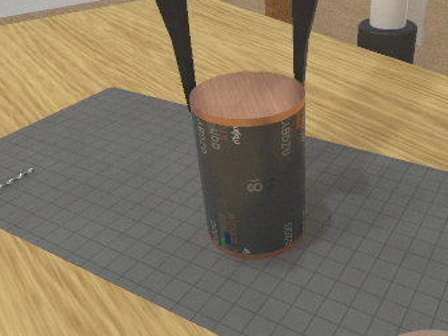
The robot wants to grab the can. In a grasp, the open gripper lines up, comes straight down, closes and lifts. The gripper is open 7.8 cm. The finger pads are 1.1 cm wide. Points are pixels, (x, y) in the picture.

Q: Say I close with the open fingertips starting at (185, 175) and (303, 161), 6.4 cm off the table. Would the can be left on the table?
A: Yes.
